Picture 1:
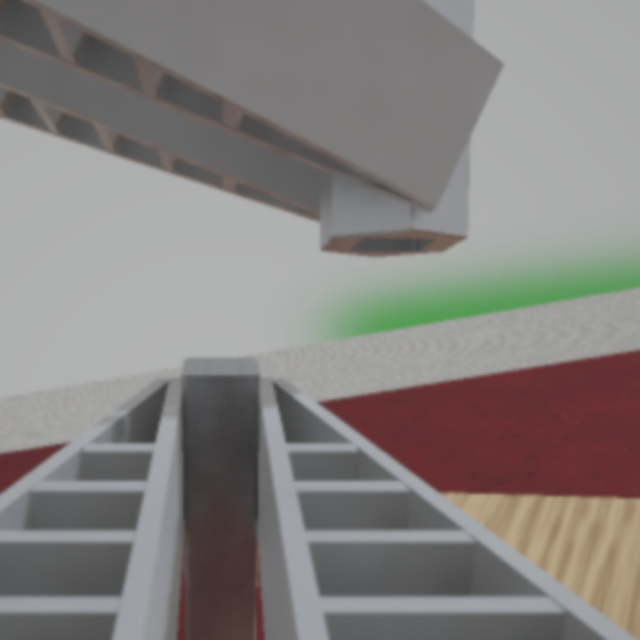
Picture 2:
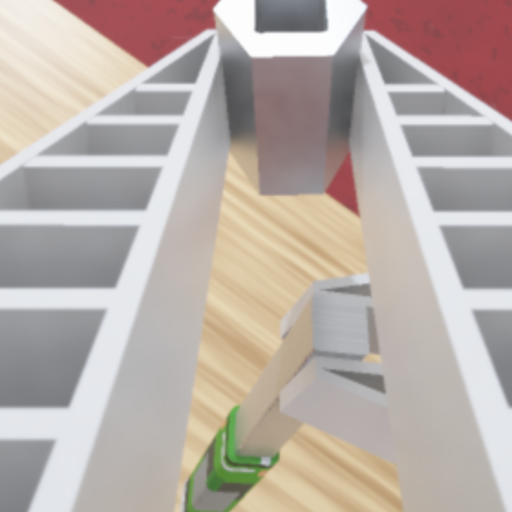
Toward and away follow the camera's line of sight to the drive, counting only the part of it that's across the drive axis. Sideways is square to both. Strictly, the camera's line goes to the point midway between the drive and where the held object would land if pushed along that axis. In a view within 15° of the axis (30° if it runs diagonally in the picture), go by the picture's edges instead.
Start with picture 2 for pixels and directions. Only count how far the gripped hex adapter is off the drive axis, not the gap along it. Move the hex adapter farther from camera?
No

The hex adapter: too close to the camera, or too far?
Too far

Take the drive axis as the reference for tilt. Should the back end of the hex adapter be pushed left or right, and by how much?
Right, 12.9°

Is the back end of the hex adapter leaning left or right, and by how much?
Left, 12.9°

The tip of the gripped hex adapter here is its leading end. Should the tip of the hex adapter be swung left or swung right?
It should be swung left.

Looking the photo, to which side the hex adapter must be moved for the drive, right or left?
Right

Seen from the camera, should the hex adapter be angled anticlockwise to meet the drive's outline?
No
